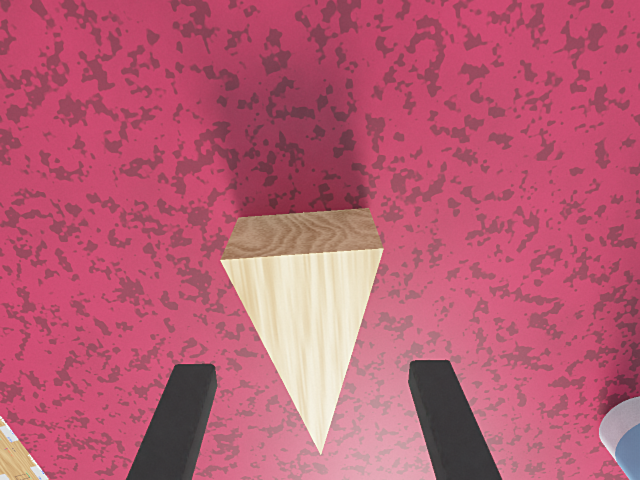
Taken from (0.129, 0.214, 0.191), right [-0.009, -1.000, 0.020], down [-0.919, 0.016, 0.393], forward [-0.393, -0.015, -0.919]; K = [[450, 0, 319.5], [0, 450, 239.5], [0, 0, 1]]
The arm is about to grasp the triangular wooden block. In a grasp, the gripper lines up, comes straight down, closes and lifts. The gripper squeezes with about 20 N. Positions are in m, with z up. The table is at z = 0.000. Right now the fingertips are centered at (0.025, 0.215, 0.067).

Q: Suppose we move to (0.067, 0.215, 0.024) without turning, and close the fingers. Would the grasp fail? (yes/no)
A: yes

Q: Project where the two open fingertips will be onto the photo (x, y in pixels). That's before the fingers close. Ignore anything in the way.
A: (225, 219) and (392, 217)
